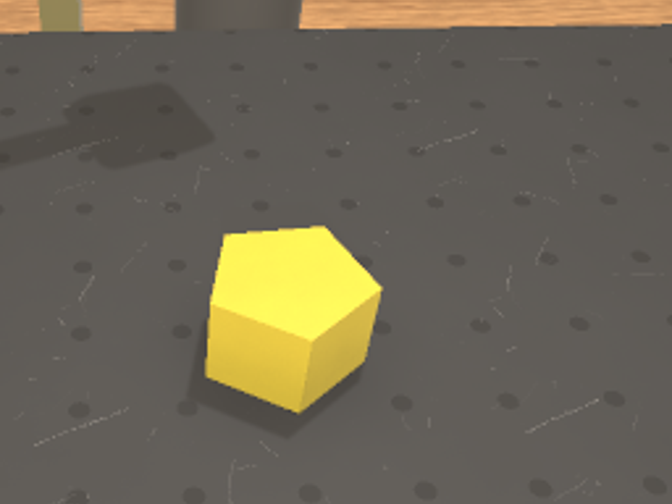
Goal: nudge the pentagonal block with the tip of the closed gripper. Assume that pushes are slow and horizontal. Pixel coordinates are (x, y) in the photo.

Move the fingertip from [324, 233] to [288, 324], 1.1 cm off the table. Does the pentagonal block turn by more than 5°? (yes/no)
yes
